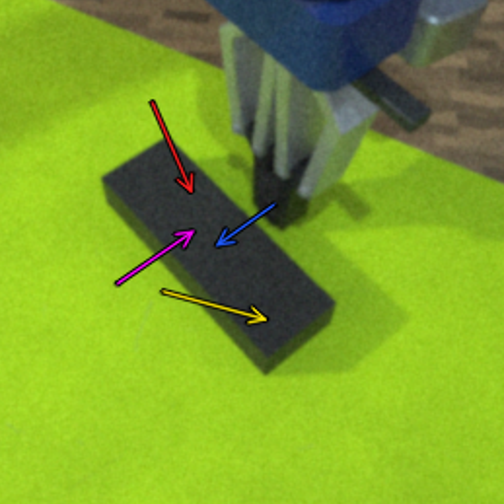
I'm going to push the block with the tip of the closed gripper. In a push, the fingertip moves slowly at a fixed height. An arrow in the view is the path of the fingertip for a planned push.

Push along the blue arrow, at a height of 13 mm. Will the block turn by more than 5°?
No

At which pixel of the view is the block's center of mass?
(213, 249)

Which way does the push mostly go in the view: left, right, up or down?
left

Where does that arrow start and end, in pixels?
From (274, 204) to (217, 244)
